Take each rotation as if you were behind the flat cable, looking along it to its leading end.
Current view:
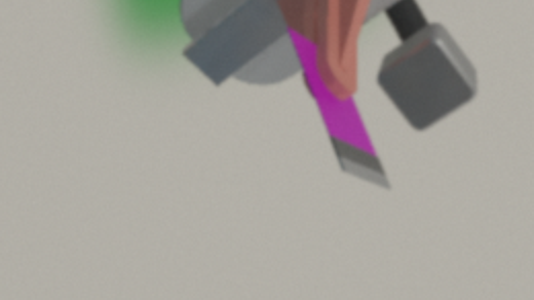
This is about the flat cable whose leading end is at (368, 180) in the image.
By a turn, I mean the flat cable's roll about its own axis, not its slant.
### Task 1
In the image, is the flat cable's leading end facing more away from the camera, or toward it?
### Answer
toward
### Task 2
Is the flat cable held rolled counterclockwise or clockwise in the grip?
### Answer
counterclockwise
